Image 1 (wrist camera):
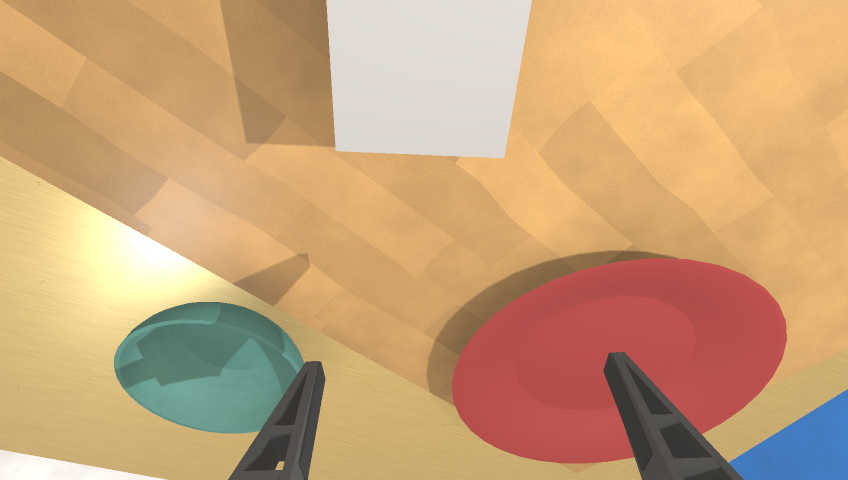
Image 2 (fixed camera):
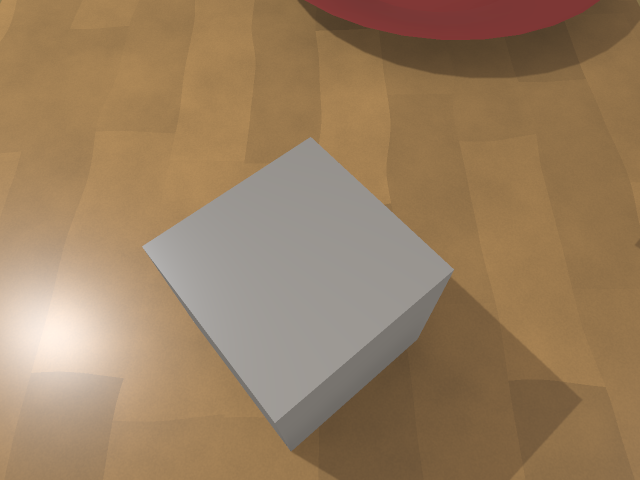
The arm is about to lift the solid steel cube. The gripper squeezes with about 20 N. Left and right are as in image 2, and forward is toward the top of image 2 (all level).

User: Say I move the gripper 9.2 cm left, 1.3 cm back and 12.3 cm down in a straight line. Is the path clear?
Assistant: No.
